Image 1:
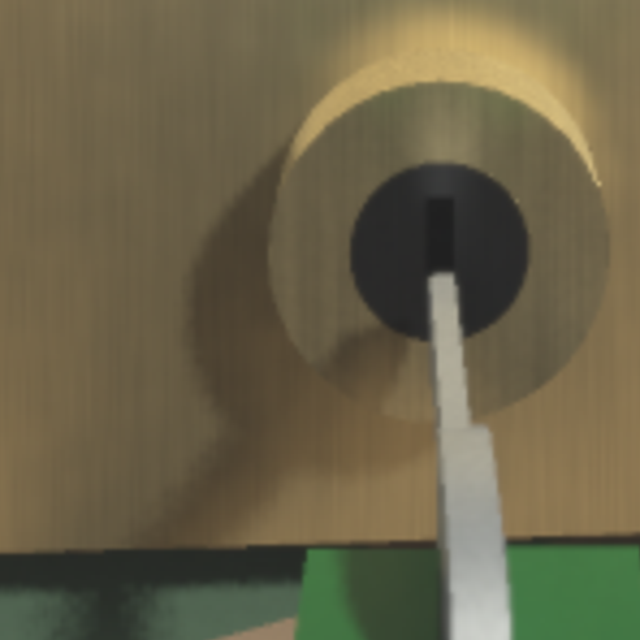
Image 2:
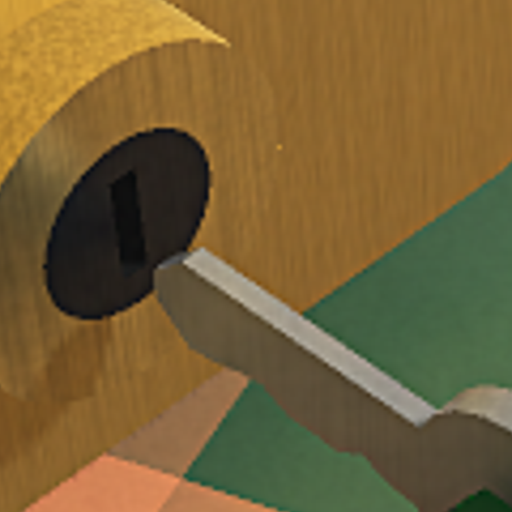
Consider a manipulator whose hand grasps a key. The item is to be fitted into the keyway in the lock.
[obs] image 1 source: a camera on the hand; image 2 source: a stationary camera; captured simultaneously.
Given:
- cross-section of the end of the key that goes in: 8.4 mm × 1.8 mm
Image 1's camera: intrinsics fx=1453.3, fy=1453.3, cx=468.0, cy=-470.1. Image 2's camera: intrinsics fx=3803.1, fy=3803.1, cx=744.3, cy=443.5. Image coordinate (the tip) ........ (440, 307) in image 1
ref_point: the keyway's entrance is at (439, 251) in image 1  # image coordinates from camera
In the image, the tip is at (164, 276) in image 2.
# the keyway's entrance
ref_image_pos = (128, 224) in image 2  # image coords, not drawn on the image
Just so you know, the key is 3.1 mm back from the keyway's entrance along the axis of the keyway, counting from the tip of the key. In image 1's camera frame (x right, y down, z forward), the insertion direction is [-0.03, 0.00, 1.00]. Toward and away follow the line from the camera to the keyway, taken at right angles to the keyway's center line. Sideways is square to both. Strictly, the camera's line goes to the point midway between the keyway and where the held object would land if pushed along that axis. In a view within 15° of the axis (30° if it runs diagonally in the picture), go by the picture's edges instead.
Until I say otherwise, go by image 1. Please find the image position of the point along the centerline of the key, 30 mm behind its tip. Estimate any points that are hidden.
(466, 608)
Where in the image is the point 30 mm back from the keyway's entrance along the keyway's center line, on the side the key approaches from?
(445, 503)
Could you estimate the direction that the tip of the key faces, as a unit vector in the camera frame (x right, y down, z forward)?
[-0.07, -0.04, 1.00]
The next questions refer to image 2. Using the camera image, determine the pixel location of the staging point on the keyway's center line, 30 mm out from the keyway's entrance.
(450, 453)
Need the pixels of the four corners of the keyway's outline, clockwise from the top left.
(108, 184), (133, 167), (147, 263), (122, 280)
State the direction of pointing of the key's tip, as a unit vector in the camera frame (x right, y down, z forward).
[-0.76, -0.51, 0.40]
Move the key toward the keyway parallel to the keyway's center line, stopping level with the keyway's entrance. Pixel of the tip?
(132, 254)
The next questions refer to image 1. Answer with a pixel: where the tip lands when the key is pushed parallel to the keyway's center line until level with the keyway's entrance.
(440, 286)
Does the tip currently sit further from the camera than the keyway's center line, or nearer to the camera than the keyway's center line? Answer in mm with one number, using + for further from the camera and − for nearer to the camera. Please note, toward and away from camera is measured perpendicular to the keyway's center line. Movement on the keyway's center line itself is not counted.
2.7
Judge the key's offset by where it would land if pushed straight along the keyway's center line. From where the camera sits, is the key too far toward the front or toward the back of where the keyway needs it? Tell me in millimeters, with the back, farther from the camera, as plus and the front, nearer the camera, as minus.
+2.7 mm
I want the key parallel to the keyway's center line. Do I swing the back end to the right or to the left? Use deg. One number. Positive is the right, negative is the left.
-2.0
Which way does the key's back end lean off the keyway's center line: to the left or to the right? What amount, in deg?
Right, 2.0°
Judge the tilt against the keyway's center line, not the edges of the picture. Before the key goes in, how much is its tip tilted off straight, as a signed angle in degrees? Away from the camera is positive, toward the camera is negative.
-2.4°
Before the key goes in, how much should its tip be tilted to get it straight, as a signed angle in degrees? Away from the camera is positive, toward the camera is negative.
+2.4°
